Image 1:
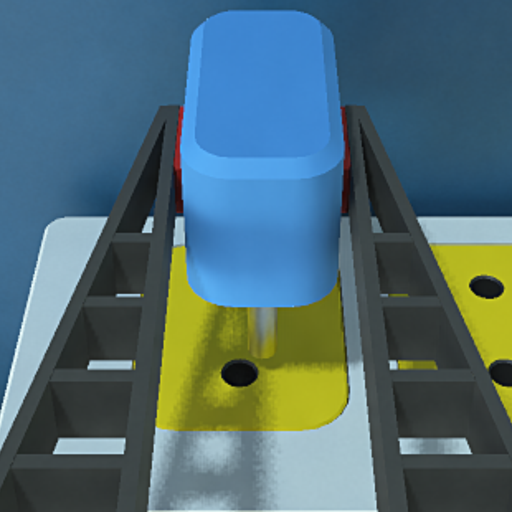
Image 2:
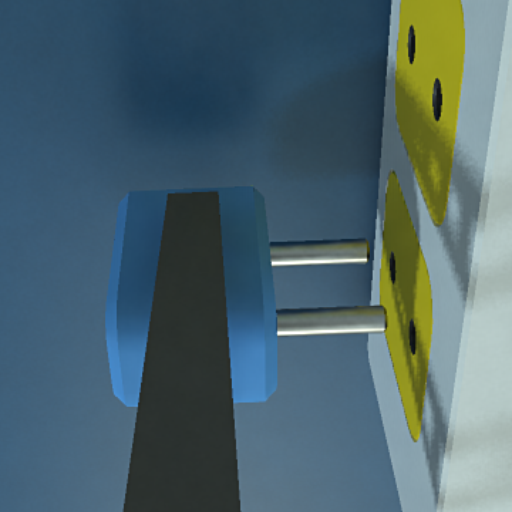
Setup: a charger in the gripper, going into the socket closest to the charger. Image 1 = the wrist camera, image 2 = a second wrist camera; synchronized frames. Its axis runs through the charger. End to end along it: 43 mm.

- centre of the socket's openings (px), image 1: [240, 328]
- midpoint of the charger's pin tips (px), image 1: [262, 305]
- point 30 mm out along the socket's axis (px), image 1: [238, 178]
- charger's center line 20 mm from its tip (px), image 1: [262, 206]
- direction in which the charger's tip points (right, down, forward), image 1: [0.00, 0.81, 0.58]
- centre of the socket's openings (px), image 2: [402, 300]
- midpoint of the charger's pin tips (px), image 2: [376, 283]
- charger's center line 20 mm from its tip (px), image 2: [254, 287]
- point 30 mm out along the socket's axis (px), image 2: [220, 307]
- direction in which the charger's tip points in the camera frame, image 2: [1.00, -0.04, -0.03]
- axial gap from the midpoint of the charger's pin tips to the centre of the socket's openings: 4.4 mm
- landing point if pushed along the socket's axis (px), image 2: [403, 282]
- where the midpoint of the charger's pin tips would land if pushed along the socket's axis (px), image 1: [262, 325]
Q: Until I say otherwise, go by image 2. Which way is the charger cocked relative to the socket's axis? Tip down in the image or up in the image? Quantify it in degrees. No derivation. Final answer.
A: 0°
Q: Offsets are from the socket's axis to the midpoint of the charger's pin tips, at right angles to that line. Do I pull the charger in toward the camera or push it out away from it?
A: Push it out away from the camera, 1.7 mm.
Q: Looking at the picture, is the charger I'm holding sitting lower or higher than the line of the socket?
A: higher
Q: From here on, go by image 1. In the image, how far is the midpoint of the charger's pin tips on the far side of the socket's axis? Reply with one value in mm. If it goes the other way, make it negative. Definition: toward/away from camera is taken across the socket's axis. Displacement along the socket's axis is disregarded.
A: 0.4
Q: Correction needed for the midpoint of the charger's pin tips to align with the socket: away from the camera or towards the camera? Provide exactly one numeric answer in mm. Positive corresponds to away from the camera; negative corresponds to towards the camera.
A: -0.4
